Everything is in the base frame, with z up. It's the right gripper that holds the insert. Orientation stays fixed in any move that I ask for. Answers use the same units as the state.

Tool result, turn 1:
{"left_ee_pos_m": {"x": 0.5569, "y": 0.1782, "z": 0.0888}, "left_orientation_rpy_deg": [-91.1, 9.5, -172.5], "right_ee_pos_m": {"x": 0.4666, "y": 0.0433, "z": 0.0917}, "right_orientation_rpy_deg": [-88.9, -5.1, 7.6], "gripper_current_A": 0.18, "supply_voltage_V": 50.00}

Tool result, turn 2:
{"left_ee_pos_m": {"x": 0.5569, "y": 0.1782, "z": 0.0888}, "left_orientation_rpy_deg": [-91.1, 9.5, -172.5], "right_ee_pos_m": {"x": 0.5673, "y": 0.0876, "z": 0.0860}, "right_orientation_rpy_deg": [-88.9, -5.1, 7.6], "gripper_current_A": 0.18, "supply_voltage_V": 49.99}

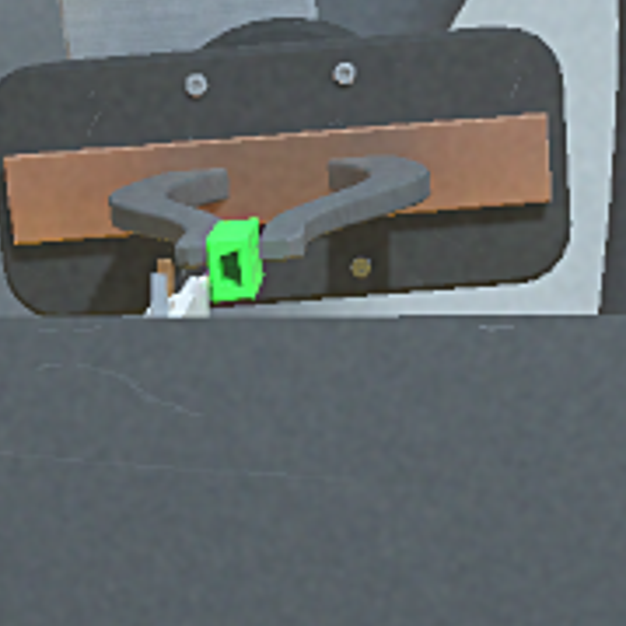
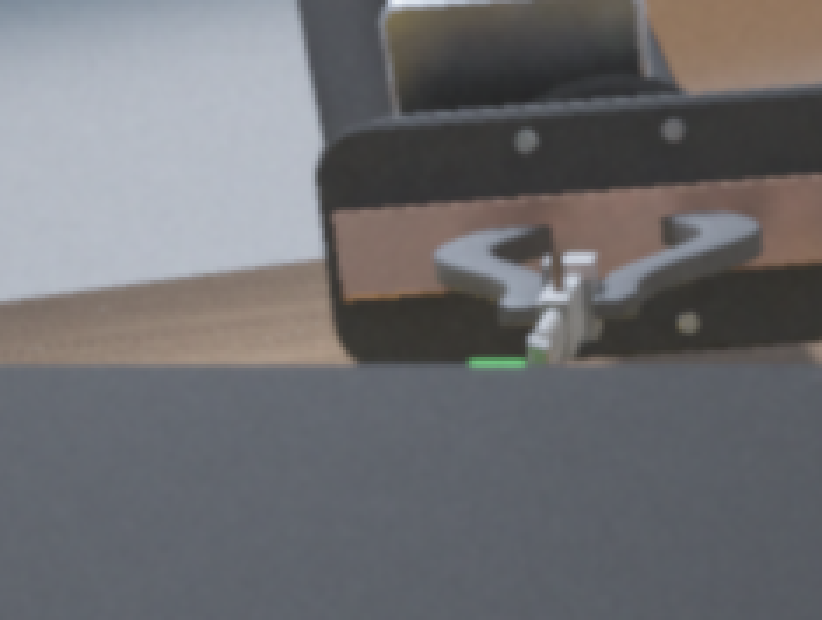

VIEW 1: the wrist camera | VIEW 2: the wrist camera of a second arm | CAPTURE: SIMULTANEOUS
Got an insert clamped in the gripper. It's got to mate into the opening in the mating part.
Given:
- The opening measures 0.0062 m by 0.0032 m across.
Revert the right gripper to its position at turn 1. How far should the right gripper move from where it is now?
{"x": -0.1007, "y": -0.0443, "z": 0.0057}
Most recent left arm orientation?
[-91.1, 9.5, -172.5]
